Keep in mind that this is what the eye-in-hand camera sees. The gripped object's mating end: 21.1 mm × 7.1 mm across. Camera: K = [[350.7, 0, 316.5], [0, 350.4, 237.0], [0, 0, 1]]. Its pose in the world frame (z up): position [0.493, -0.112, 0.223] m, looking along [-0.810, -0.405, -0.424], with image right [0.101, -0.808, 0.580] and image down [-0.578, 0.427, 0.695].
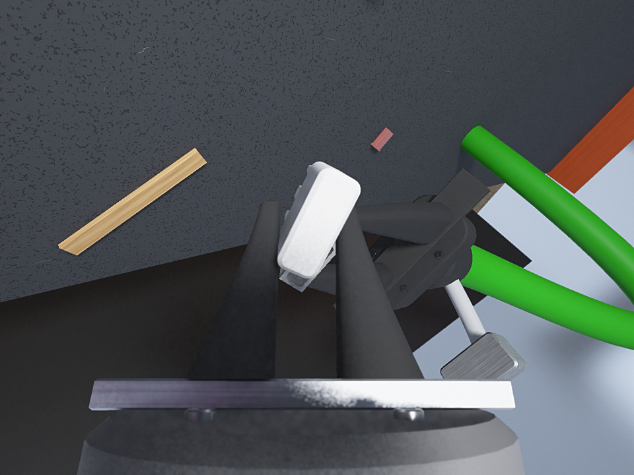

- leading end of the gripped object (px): (306, 194)
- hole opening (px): (309, 263)
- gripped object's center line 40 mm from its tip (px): (316, 222)
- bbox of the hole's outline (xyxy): [284, 237, 335, 287]
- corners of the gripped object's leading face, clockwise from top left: (309, 164), (327, 174), (303, 223), (284, 214)
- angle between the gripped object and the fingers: 52.5°
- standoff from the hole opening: 4 mm
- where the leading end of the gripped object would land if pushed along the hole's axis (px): (306, 191)
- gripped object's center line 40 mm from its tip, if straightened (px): (304, 249)
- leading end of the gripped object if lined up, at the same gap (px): (309, 268)
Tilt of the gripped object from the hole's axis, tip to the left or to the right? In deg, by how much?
left, 4.0°
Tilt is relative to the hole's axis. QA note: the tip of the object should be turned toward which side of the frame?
Right
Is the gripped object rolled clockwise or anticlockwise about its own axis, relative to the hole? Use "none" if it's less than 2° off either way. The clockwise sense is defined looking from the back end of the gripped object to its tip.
anticlockwise
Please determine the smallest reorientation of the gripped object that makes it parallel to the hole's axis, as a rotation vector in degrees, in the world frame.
[-3, -7, 7]
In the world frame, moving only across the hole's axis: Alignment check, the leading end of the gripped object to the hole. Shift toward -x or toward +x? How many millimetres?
-x, 26 mm
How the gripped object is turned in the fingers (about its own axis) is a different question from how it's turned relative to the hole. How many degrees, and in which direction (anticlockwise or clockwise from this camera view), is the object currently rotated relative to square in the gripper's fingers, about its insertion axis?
25.6°, clockwise
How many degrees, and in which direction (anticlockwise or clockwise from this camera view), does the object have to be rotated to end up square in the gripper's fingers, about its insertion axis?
25.6°, anticlockwise
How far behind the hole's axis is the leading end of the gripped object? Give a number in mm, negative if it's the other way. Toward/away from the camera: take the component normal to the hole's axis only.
-29
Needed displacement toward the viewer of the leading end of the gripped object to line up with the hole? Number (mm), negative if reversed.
-29
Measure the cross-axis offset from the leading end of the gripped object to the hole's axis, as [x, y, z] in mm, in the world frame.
[-25.5, 5.3, 13.3]
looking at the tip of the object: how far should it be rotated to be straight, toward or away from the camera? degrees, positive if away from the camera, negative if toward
-10.0°
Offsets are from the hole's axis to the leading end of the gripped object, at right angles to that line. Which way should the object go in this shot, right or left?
It should go right.
